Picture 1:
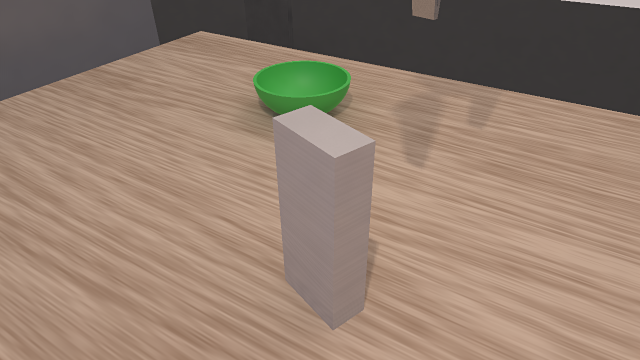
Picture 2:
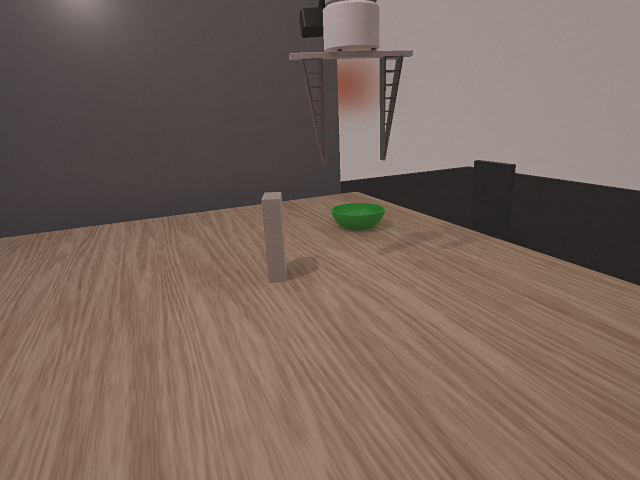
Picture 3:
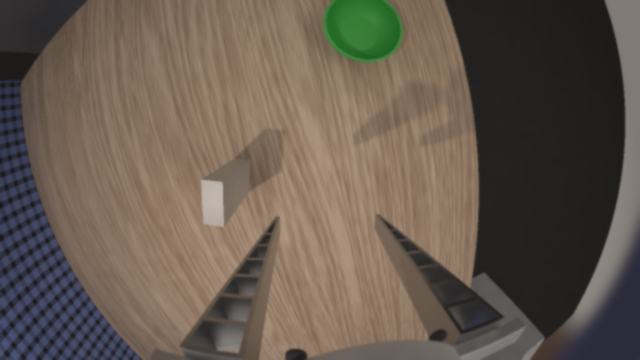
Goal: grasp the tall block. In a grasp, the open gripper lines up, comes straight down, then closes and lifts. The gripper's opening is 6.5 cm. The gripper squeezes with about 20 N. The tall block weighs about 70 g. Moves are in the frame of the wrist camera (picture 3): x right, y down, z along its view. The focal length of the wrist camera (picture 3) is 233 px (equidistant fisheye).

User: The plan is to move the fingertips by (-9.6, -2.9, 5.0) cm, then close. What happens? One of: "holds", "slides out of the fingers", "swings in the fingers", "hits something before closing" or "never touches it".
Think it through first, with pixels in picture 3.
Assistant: Open fingertips: (193, 180) and (256, 179)
Their height above the table: 6.7 cm
Way in: clear.
The fingers overlap it by 2.9 cm from their tips.
Width at the pads: 2.0 cm
Once gripped, the pads press on it head-on.
Weight: about 70 g
Center of mass: (229, 187), 1.3 cm horizontally from the middle of where it's gripped
The pads can hold that.
Answer: holds
